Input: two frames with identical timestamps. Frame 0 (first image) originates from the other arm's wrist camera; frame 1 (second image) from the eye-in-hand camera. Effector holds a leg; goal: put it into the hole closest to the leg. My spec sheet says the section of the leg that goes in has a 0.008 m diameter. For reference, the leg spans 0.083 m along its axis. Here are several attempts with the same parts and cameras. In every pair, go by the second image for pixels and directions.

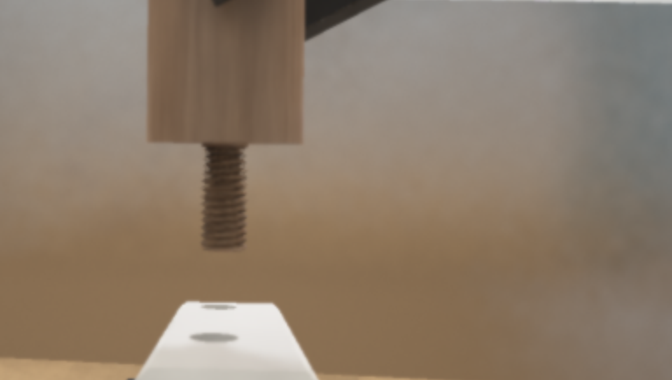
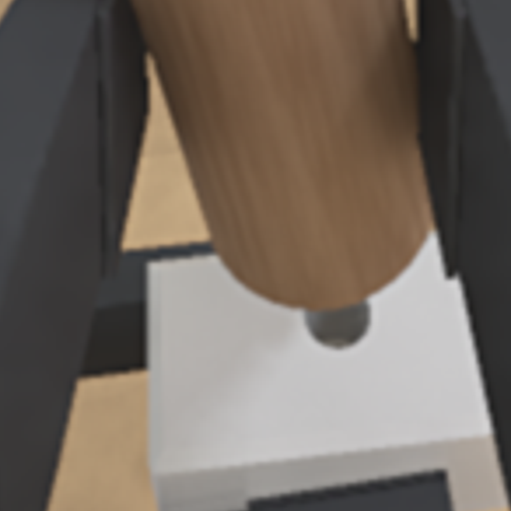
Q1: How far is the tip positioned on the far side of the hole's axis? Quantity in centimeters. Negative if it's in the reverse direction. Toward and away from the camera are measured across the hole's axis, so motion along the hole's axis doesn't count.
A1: -0.13
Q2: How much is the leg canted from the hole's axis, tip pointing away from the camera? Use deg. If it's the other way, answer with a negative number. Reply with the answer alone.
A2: 1
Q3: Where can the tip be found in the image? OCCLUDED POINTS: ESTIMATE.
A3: [339, 265]
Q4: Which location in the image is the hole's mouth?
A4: [337, 313]
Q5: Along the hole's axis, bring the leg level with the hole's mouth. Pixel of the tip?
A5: [337, 324]

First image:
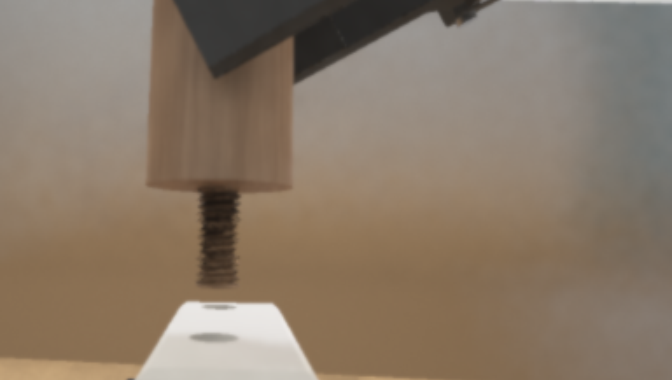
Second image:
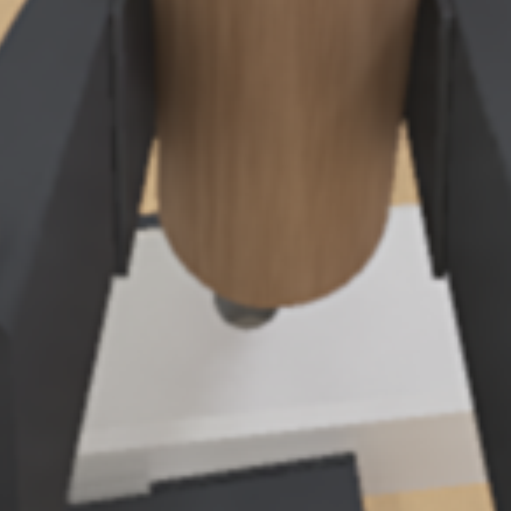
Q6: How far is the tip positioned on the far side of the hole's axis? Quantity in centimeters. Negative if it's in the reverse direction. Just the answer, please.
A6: -0.02
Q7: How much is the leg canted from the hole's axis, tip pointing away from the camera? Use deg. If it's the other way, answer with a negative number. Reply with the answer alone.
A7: 0
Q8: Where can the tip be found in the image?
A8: [270, 261]
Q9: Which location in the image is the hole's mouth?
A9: [248, 292]
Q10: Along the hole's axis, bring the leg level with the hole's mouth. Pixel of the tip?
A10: [270, 293]
